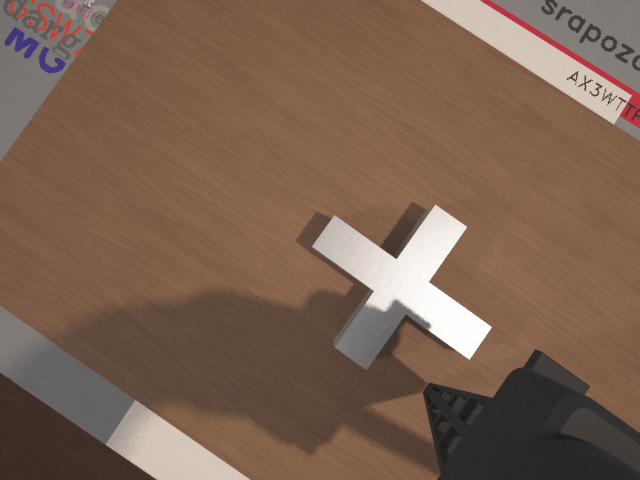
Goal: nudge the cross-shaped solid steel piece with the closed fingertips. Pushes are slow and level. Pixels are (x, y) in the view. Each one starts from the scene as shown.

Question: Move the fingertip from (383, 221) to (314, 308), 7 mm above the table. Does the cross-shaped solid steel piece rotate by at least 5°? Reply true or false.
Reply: true

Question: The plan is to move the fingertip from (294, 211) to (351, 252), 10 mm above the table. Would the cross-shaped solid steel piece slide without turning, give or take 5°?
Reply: Yes

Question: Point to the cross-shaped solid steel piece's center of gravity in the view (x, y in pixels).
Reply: (398, 285)

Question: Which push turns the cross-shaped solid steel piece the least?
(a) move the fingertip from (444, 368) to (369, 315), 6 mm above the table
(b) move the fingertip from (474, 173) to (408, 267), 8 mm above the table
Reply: (b)

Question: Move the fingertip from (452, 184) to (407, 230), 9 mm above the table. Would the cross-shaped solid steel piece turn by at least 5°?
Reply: Yes.

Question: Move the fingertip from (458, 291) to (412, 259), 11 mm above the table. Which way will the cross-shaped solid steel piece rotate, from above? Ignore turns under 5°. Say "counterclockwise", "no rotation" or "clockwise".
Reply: counterclockwise

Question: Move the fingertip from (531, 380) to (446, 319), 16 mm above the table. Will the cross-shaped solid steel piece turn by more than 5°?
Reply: No

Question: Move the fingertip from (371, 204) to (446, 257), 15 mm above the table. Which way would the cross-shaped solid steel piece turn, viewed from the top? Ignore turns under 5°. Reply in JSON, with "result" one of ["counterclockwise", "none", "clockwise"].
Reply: {"result": "clockwise"}

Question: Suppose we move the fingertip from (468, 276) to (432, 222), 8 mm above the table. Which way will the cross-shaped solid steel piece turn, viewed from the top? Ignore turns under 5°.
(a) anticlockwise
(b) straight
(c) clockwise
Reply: a

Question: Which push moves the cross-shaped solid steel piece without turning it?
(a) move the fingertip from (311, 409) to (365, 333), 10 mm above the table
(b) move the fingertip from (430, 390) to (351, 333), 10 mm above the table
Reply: (a)

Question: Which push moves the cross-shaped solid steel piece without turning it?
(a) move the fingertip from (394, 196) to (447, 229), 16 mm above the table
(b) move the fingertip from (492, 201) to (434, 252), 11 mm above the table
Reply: (b)
